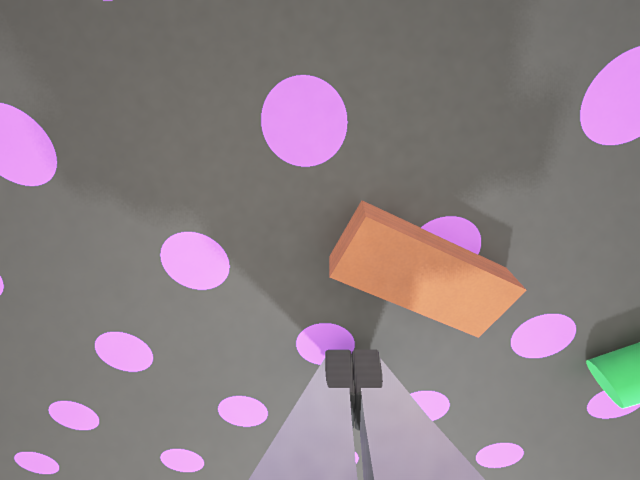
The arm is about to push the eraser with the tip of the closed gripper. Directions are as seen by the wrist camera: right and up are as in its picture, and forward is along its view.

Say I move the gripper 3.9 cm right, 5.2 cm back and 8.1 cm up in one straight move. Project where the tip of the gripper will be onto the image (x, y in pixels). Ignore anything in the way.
(592, 45)

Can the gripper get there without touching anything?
No.

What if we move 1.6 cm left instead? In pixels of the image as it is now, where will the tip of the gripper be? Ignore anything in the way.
(305, 367)
